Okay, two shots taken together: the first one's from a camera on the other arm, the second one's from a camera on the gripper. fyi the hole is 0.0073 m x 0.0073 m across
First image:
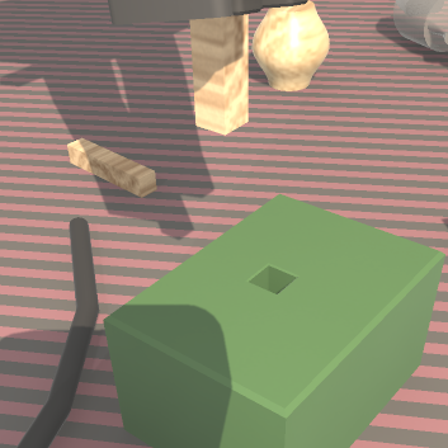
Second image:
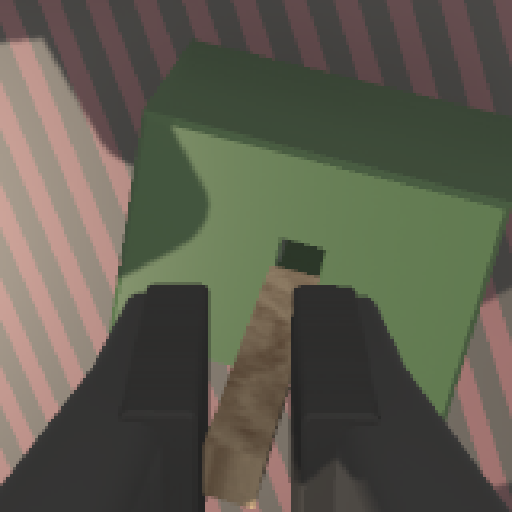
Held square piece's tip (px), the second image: (290, 292)

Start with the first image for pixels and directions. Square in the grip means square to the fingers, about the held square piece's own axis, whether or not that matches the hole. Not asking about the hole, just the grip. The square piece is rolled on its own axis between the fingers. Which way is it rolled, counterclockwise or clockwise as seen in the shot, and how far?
Clockwise, 9°

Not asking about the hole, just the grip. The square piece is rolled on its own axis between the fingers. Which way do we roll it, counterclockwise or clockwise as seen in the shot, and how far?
Counterclockwise, 9°
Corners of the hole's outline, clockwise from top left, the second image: (282, 239), (325, 250), (316, 287), (274, 276)
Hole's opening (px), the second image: (299, 263)
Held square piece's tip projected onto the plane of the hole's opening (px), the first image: (226, 254)

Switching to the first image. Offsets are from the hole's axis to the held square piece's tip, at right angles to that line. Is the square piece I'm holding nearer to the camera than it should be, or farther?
It's farther than it should be.

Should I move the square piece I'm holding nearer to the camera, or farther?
I should move it nearer.
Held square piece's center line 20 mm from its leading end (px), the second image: (262, 375)
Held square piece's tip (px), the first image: (222, 123)
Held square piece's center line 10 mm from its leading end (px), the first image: (220, 69)
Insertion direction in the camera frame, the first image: [0.03, 0.72, 0.70]
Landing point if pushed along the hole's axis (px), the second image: (322, 196)
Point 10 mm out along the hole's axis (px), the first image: (273, 237)
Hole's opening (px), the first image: (272, 278)
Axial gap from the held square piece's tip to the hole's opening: 29.4 mm
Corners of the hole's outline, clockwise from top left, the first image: (248, 280), (268, 264), (297, 276), (276, 293)

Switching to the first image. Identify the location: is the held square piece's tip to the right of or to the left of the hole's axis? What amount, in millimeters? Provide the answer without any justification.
9.9 mm left
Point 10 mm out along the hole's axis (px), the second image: (289, 295)

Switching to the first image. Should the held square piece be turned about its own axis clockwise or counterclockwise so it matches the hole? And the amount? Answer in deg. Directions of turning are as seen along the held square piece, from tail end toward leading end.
0°

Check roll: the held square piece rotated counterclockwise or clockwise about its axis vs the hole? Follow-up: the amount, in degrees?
0°
